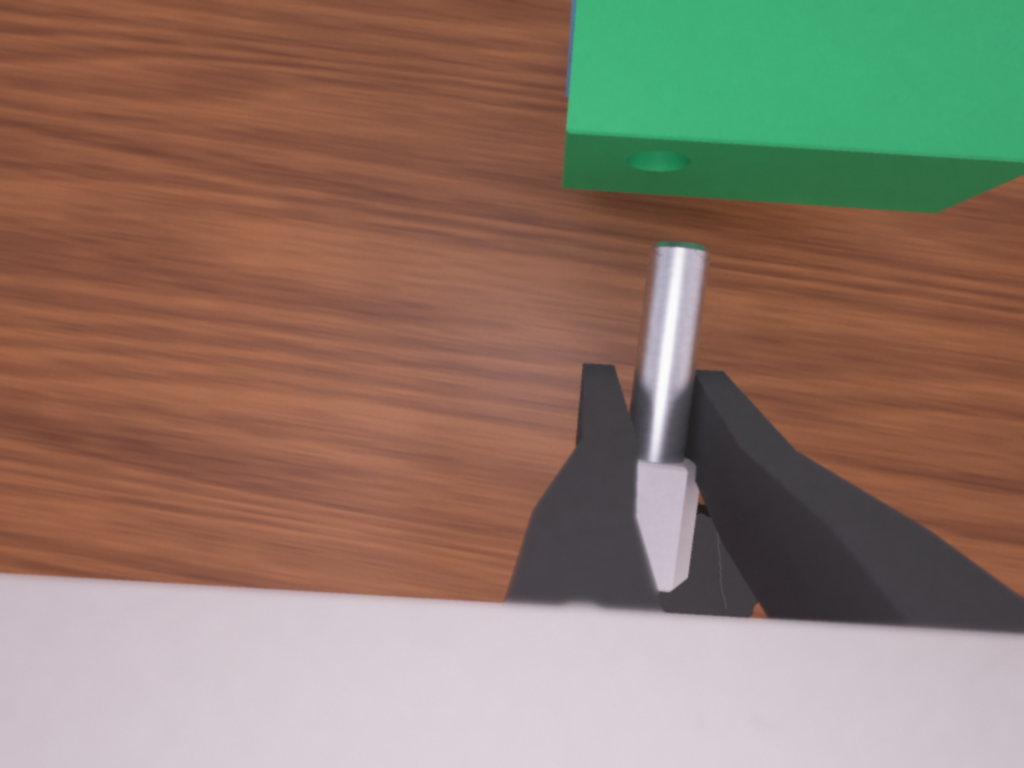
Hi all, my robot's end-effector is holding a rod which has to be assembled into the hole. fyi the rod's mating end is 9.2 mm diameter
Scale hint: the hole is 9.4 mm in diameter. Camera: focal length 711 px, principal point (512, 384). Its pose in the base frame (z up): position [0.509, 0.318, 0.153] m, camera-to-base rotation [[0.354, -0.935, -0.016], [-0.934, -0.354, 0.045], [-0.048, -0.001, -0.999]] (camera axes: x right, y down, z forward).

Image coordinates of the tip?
(680, 245)

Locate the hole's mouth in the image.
(658, 161)

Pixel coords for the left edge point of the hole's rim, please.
(626, 160)

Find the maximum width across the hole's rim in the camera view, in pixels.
65

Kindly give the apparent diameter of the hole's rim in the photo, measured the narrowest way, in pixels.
20

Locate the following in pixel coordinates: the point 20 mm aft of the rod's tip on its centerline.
(664, 374)

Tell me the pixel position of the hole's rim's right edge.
(690, 162)

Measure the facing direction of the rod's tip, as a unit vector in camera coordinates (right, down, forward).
[0.11, -0.99, -0.07]

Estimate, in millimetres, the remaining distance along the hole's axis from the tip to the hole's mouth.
11.3 mm

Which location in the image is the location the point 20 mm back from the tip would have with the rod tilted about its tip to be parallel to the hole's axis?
(670, 375)

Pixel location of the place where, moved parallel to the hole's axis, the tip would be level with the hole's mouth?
(686, 171)

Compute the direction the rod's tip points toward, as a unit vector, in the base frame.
[0.97, 0.24, 0.07]

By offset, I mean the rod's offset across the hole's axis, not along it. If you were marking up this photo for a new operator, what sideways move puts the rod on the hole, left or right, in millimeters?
Left, 4.3 mm

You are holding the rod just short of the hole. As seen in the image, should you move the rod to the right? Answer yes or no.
No

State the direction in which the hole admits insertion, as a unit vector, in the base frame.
[0.96, 0.28, 0.00]

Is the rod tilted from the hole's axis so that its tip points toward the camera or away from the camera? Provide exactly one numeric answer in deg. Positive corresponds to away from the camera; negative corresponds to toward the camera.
-4

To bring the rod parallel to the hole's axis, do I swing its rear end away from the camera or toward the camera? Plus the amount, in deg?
4° toward

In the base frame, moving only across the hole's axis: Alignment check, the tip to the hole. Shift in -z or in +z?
+z

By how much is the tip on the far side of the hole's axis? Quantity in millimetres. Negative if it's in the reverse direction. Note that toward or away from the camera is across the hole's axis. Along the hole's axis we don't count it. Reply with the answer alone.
4.5

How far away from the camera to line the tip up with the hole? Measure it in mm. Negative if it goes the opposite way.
-4.5

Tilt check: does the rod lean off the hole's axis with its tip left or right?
right

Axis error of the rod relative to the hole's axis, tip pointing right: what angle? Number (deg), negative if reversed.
2
